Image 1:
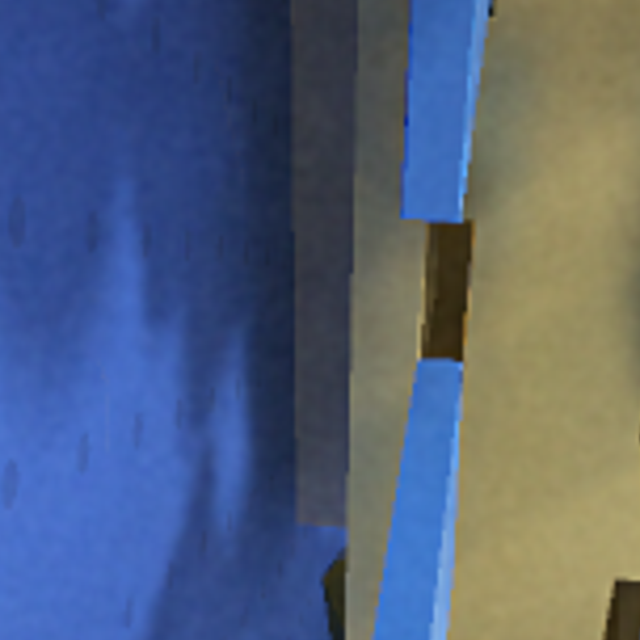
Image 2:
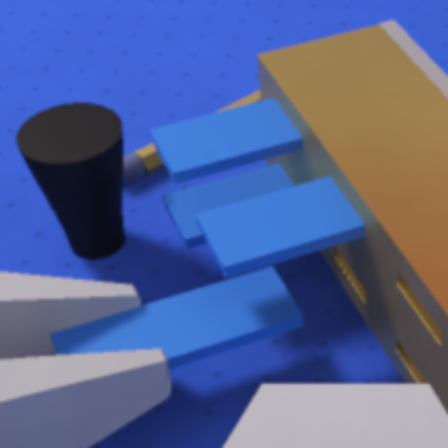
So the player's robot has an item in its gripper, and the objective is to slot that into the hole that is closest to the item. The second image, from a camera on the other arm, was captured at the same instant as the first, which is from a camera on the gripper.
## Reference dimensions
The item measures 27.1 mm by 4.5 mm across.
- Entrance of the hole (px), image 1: [443, 328]
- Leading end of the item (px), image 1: [436, 467]
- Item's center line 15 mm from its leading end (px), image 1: [425, 560]
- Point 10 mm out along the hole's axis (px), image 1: [436, 375]
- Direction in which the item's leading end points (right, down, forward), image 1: [0.10, -0.65, 0.75]
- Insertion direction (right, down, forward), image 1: [0.10, -0.65, 0.75]
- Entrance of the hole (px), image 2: [348, 272]
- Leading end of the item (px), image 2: [288, 295]
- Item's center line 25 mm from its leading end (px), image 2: [215, 318]
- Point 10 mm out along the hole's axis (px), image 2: [320, 280]
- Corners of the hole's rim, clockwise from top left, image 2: [331, 242], [365, 292], [365, 303], [332, 253]
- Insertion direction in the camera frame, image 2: [0.92, -0.31, 0.26]
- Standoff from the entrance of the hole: 23 mm
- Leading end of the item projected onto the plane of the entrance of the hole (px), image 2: [352, 275]
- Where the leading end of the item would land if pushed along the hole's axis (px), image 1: [451, 351]

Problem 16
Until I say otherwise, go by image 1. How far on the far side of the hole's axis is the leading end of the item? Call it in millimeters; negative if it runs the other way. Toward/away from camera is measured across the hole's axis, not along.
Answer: 3

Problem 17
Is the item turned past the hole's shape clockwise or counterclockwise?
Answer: counterclockwise

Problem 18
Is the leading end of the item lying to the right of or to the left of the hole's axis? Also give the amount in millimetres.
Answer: Right, 1 mm

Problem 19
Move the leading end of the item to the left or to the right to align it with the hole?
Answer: Left

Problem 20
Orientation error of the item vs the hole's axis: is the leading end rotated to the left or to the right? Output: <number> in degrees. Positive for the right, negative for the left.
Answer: 0

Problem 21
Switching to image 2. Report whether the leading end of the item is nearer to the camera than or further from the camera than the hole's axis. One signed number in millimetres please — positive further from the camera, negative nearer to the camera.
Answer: -3

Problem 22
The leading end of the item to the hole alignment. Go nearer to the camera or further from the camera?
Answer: Further
